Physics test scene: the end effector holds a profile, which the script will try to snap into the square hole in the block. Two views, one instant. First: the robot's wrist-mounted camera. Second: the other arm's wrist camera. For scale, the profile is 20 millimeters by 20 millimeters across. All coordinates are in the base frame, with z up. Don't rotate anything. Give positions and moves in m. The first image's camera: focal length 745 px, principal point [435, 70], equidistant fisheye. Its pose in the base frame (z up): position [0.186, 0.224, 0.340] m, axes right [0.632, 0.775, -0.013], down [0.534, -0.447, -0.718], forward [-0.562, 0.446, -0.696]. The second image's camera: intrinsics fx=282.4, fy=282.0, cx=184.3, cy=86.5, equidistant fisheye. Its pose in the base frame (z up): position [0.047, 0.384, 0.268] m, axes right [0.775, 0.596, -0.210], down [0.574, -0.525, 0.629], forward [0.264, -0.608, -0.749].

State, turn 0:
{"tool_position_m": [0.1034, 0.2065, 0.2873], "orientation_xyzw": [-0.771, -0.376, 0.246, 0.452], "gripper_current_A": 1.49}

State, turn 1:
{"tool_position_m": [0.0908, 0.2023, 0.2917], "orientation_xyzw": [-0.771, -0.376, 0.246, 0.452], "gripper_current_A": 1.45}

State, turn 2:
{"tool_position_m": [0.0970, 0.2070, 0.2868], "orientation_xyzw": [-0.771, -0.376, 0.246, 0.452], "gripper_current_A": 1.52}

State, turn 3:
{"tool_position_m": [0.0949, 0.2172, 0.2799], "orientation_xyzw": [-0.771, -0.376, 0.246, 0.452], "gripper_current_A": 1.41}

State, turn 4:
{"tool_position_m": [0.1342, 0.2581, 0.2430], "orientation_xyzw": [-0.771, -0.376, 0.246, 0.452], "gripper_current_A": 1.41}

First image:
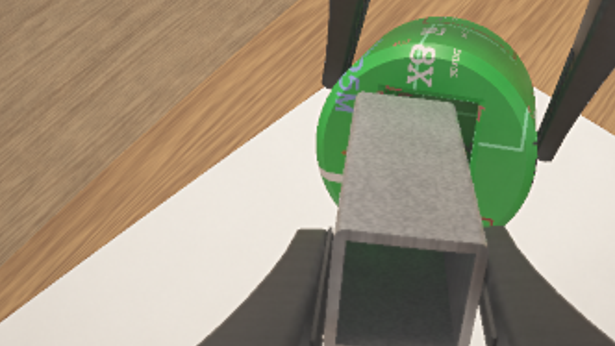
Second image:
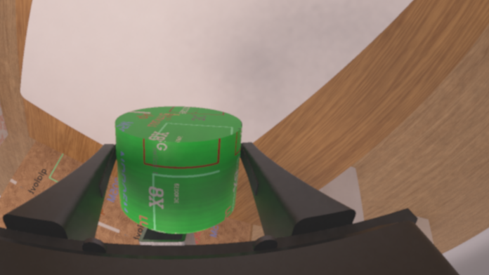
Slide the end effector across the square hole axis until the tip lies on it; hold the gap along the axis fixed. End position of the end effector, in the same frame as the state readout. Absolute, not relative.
[0.1381, 0.2596, 0.2404]
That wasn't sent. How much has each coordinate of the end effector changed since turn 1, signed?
[0.0434, 0.0558, -0.0487]
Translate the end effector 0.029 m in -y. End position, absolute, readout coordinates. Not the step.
[0.1342, 0.2291, 0.2430]
